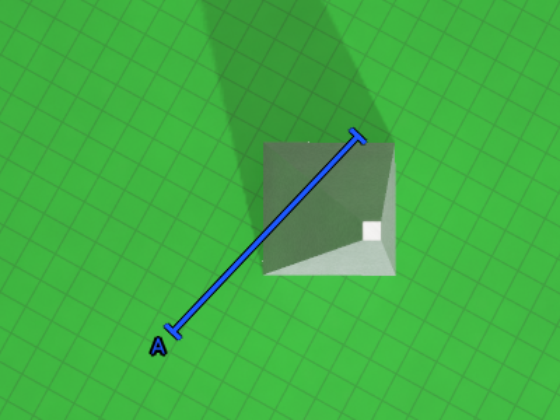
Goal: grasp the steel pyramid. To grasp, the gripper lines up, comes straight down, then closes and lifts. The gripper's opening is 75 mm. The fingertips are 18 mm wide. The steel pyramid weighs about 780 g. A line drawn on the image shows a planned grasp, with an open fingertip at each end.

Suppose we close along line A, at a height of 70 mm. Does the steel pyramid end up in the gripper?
No
